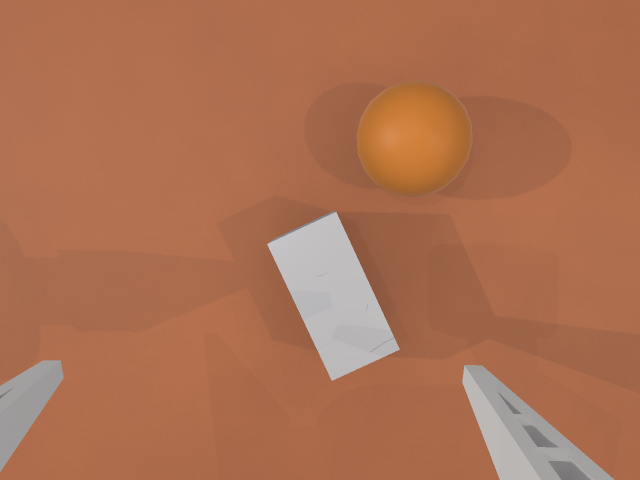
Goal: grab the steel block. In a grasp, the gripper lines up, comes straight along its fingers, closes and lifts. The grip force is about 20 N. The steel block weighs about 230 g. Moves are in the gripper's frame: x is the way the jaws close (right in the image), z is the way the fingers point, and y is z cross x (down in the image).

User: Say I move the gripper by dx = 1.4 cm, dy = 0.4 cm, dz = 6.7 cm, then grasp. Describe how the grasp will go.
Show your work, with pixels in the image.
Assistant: Open fingertips: (198, 270) and (447, 273)
Their height above the table: 0.5 cm
Way in: clear.
The fingers overlap it by 2.4 cm from their tips.
Width at the pads: 3.0 cm
Once gripped, the pads press on it head-on.
Weight: about 230 g
Center of mass: (332, 289)
The pads can hold that.
Answer: It's held firmly, and lifts cleanly.
